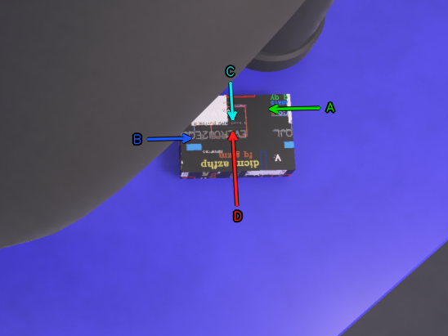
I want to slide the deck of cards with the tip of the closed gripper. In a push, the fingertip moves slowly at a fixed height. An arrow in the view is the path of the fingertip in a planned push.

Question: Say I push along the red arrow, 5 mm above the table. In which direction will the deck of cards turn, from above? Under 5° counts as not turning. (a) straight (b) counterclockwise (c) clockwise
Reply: a
